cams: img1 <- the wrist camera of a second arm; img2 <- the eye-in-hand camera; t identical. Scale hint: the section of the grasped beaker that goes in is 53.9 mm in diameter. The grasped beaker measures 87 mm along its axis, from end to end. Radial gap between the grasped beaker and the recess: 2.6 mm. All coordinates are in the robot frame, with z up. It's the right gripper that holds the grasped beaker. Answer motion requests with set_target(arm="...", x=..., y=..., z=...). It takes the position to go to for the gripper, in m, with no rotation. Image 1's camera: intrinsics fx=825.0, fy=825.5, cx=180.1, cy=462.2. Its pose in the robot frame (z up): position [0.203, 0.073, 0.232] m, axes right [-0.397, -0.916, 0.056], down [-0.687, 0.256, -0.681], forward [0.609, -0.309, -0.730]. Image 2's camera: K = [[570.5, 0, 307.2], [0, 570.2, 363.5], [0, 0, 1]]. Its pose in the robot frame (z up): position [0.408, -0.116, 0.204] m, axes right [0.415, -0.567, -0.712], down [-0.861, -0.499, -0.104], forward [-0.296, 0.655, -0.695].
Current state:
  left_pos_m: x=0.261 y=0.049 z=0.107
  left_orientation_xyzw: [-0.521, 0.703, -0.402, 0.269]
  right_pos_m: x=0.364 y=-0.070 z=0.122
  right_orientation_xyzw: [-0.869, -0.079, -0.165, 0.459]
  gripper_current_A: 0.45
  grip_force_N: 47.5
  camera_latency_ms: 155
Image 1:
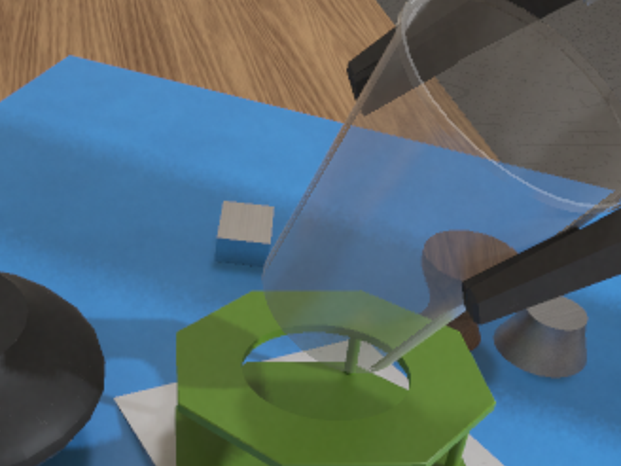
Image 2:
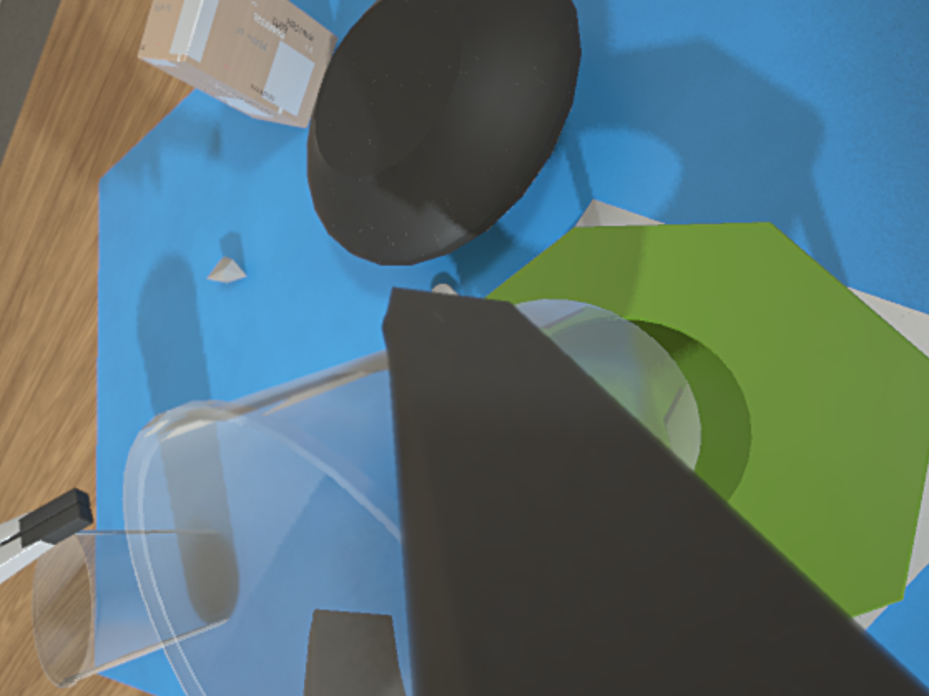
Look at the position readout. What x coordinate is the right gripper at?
0.364
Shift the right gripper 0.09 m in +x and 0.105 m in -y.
set_target(arm="right", x=0.454, y=-0.175, z=0.122)
